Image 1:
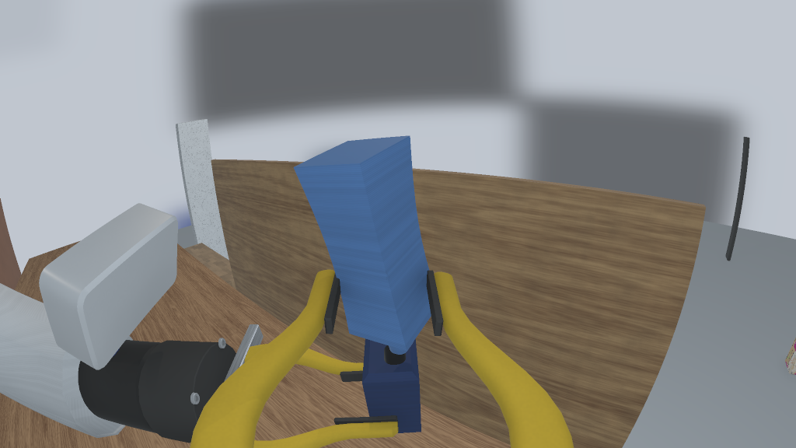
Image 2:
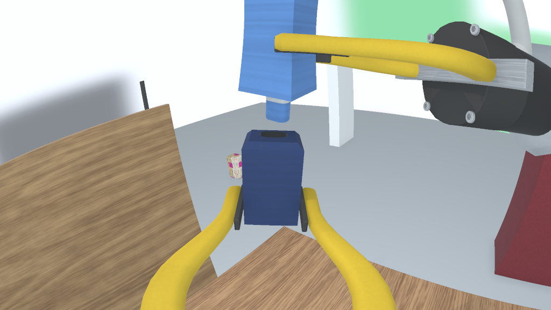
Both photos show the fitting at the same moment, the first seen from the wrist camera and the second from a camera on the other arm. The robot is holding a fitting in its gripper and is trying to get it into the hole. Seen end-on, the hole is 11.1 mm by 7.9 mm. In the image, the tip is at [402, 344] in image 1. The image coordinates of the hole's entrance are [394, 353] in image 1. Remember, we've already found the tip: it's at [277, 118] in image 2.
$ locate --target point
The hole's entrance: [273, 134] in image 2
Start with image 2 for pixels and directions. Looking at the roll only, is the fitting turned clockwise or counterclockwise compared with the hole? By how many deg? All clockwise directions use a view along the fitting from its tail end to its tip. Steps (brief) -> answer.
Across its tip, its midline runs from [268, 116] to [287, 121]
Matched to the hole, that would run from [266, 118] to [288, 119]
So it's rolled about 32° clockwise
Answer: Clockwise, 32°
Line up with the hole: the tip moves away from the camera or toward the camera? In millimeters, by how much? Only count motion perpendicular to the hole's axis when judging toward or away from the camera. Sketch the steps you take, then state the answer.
Image 2: tip at [277, 118], hole at [273, 134]
Image 1: tip at [402, 344], hole at [394, 353]
Let g be the gap along the axis, d the offset away from image 2's camera, and s the offset to the right in image 2
s ≈ 1.5 mm
In image 2 it looks 6.5 mm out along the axis: 0.95 g + 0.31 d = 6.5
In image 1 it looks 2.9 mm across the axis (right is positive): 1.0 d - 0.06 s = 2.9
Solving: g = 5.9 mm, d = 3.0 mm
Answer: Toward, 3.0 mm
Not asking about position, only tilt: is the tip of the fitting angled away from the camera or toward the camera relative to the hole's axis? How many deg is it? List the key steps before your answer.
If it were straight, the fitting would be seen about 76° from end-on
It's seen about 68° from end-on
Its tail end leans 76 - 68 = 8° toward the camera, so its tip points away from the camera
Answer: Away, 8°
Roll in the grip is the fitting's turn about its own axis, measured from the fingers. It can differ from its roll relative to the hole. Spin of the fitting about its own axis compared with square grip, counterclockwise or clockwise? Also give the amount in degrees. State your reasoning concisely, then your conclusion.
Across its tip, its midline runs from [268, 116] to [287, 121]
Square in the fingers, that would run from [266, 118] to [288, 119]
So it's rolled about 32° clockwise
Answer: Clockwise, 32°
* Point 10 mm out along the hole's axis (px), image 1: [392, 334]
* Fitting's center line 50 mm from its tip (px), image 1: [368, 216]
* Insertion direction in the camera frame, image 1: [0.07, 0.91, 0.42]
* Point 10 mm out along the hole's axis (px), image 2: [274, 110]
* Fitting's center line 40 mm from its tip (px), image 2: [281, 19]
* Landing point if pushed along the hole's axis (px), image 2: [277, 132]
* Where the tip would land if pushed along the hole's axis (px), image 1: [403, 356]
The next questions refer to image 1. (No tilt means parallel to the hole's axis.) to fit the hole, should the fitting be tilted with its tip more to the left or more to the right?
left
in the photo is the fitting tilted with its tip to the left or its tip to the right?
right
